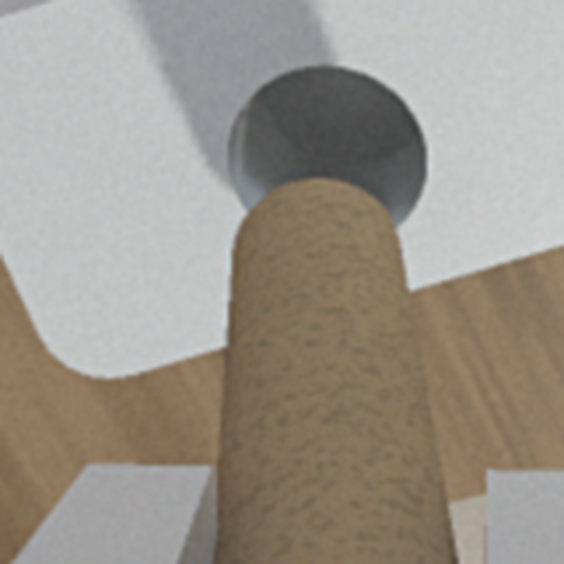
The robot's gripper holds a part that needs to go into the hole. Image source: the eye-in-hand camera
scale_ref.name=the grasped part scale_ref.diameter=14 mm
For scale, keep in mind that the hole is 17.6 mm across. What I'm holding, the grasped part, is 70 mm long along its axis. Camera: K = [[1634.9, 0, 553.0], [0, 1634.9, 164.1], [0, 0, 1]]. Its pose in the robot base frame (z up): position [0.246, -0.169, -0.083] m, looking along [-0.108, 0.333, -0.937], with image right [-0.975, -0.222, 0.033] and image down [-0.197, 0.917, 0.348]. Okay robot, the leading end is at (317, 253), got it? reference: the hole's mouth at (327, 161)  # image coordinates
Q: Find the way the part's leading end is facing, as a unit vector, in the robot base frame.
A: [0.12, 0.03, -0.99]
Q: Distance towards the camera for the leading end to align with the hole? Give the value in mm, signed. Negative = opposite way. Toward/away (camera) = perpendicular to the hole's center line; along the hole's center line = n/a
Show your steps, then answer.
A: Leading end at (317, 253), hole at (327, 161)
Gap along the axis ≈ 9.5 mm
Pushed straight in, it lands at (328, 210)
Its miss has a component of 48.1 px away from the camera
Scale that way ≈ 10.49 px/mm
Offset = 48.1 / 10.49 = 4.6 mm
=> 4.6
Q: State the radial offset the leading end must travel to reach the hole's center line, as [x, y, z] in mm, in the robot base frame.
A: [0.8, -4.6, 0.0]
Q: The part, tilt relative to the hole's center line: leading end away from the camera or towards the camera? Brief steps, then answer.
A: Leading end at (317, 253)
30 mm back along its center line: (327, 429)
If it were straight, that would be at (270, 433)
The difference has a component of 15.7 px towards the camera
At about 13.24 px/mm, that's 15.7 / 13.24 = 1.2 mm
Its tail end leans asin(1.2 / 30) = 2° that way, so its leading end points away from the camera
=> away
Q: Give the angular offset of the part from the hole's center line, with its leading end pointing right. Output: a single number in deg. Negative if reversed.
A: -7
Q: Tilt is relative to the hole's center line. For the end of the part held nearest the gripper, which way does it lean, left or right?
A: right
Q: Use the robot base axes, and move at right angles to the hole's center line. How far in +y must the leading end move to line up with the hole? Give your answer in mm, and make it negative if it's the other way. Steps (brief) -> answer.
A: Move right ≈ -1.1 mm, along [-1.00, 0.06, 0.00]
Move away from the camera ≈ -4.6 mm, along [0.06, 1.00, 0.00]
y: -1.1 × 0.06 + -4.6 × 1.0 = -4.7 mm
=> -4.7
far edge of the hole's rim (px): (304, 249)
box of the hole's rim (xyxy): [227, 65, 427, 252]
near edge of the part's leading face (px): (334, 187)
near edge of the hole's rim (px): (352, 69)
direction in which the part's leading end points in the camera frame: [-0.16, -0.34, 0.93]
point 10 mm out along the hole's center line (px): (316, 203)
